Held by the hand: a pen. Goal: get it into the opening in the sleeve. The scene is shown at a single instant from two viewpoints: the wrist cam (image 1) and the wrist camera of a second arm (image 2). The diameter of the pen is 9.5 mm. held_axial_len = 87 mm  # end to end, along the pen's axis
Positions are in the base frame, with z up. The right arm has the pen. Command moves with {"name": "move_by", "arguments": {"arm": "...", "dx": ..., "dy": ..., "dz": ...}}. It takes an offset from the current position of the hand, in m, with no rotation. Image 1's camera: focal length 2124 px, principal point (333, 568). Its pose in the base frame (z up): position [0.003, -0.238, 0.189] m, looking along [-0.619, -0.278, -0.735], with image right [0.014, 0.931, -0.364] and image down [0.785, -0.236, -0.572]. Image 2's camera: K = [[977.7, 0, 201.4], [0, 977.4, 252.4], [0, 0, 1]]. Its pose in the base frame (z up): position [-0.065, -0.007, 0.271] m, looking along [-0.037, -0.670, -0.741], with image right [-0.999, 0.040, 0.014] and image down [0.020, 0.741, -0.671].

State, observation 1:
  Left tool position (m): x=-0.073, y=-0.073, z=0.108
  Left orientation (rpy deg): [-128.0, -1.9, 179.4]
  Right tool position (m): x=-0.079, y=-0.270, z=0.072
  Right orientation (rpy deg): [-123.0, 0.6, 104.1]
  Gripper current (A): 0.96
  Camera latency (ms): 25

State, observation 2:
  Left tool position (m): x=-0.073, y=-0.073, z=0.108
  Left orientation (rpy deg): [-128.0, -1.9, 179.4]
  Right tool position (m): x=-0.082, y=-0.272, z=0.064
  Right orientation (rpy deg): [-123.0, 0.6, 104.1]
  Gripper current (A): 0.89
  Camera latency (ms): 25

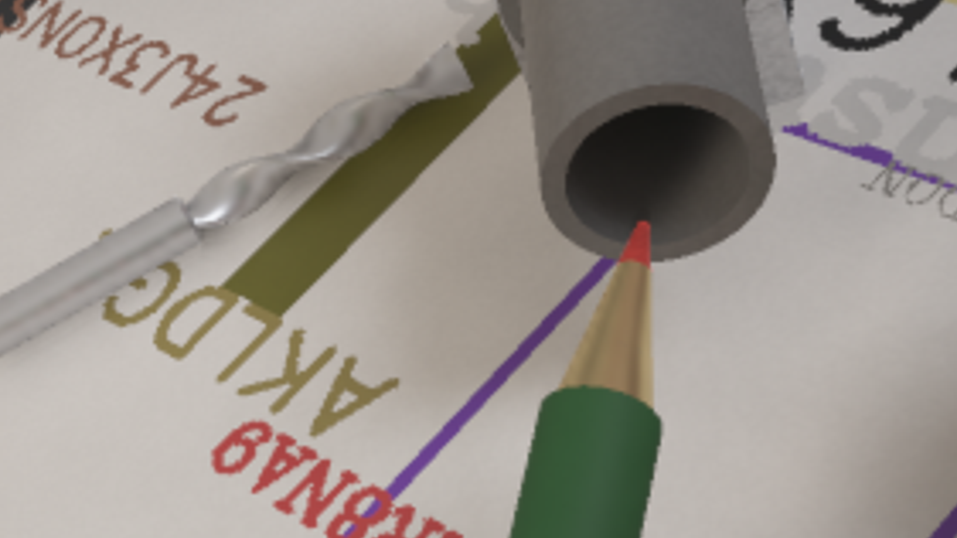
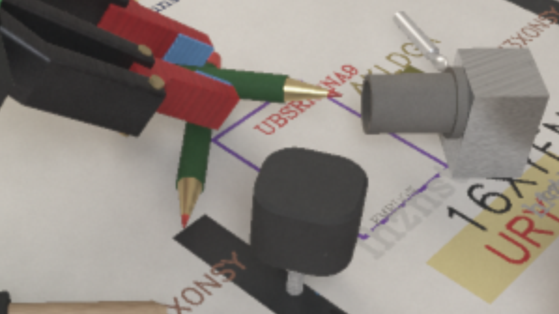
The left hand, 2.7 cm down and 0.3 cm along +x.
{"name": "move_by", "arguments": {"arm": "left", "dx": 0.003, "dy": 0.000, "dz": -0.027}}
